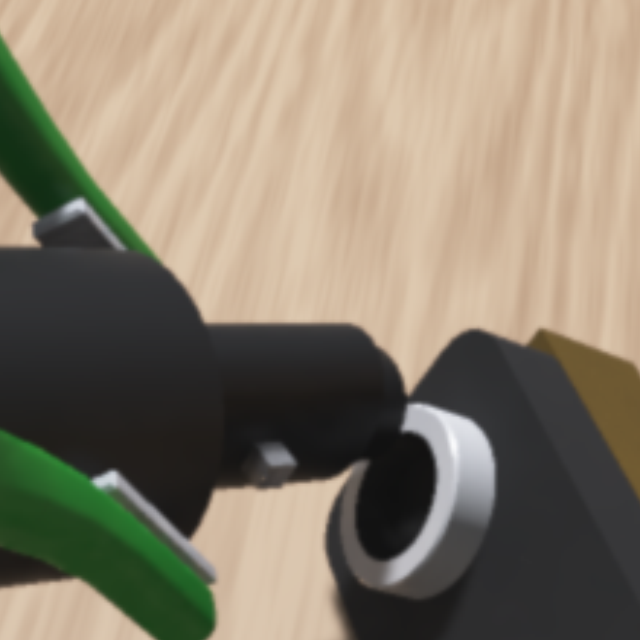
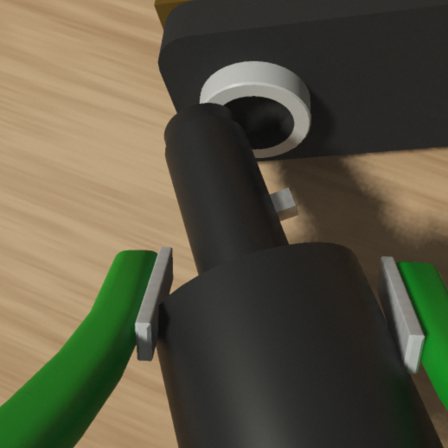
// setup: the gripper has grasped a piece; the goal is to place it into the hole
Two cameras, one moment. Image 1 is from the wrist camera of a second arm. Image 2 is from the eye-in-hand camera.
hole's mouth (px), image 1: x=394, y=496
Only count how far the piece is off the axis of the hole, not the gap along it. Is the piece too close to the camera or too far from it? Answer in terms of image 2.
Too close
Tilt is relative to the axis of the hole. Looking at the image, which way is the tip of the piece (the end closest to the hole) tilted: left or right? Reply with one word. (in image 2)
left
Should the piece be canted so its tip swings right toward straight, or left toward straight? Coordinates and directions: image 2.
Right
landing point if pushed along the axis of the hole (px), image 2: x=201, y=109
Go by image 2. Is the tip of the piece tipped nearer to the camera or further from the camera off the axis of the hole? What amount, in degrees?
nearer, 1°
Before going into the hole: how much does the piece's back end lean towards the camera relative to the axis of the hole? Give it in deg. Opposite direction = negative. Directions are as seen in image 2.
-1
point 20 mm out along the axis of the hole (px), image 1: x=267, y=458
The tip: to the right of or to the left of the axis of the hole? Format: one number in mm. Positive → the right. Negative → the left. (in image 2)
-11.5
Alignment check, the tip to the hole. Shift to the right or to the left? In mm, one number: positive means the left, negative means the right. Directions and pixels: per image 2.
-11.5
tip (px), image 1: x=366, y=401
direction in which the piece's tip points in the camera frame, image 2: [-0.29, -0.81, 0.51]
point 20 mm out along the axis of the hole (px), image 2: x=250, y=199
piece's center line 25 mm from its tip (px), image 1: x=218, y=408
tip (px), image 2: x=199, y=127
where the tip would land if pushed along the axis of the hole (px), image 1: x=396, y=411
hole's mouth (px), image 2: x=254, y=124
